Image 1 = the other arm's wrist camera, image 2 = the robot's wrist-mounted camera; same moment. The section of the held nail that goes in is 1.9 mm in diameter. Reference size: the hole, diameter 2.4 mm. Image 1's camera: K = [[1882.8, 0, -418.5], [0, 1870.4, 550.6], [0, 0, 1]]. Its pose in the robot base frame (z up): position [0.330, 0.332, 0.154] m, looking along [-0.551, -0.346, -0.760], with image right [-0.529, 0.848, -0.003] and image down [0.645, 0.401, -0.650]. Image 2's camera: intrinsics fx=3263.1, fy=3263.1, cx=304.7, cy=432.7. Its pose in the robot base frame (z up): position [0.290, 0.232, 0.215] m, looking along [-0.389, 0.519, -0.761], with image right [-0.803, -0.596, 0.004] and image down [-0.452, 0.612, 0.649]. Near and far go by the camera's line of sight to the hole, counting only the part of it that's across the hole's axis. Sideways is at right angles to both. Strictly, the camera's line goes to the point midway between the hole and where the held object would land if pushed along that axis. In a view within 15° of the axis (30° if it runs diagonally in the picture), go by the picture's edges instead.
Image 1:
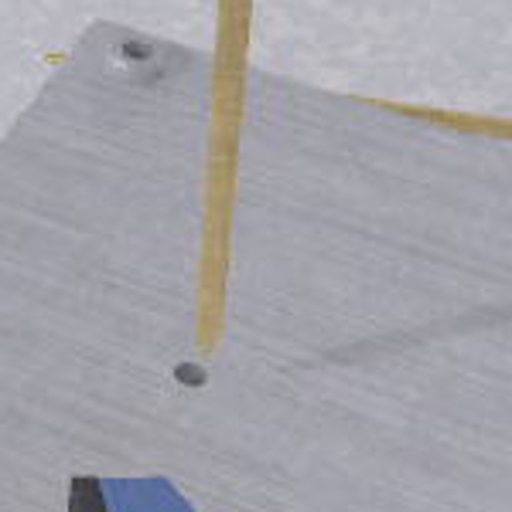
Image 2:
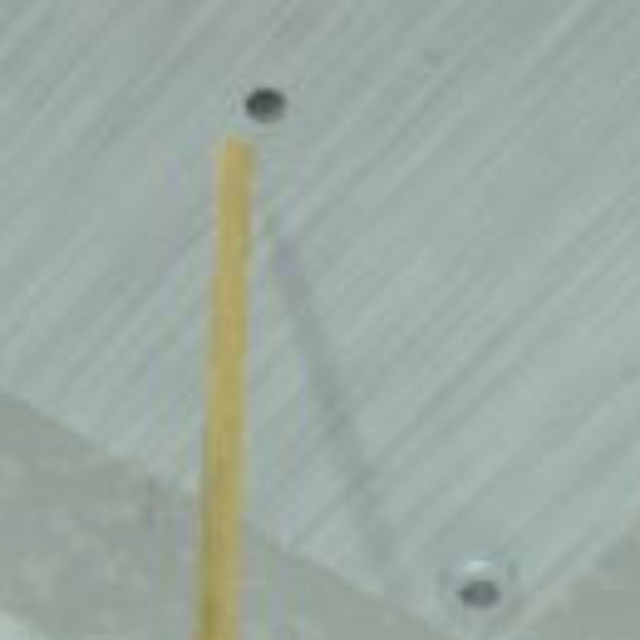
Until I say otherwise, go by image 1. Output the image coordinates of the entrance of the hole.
[191, 374]
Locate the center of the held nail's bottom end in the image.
[205, 358]
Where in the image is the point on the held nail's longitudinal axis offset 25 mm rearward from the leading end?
[230, 54]
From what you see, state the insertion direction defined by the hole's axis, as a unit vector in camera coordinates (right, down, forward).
[0.00, 0.65, 0.76]
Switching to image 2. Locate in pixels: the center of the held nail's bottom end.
[234, 134]
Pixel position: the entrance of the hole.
[266, 106]
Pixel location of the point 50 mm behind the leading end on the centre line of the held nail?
[214, 620]
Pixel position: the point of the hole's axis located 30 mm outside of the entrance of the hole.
[263, 452]
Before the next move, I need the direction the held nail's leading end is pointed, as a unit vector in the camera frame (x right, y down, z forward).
[0.00, -0.49, 0.87]
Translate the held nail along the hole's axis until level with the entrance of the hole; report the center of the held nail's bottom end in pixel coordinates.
[235, 101]
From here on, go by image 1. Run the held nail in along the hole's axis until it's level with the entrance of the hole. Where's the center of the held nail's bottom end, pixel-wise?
[193, 392]
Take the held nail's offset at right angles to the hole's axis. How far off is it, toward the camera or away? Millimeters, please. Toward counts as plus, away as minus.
+1.7 mm
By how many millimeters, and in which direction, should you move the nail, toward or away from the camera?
1.7 mm away from the camera
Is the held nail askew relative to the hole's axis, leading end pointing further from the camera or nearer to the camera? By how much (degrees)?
further, 5.4°
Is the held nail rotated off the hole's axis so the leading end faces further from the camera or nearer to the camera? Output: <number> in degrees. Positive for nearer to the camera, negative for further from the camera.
-5.4
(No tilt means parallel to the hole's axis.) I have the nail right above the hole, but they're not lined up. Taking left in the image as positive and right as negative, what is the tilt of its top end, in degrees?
9.6°
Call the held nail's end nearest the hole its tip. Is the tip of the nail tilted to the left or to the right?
The tip is tilted to the right.
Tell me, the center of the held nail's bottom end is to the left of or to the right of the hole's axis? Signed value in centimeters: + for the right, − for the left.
0.05
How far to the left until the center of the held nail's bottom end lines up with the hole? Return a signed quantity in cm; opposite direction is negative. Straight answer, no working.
0.05
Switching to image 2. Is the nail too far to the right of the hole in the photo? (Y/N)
N
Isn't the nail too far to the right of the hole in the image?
No
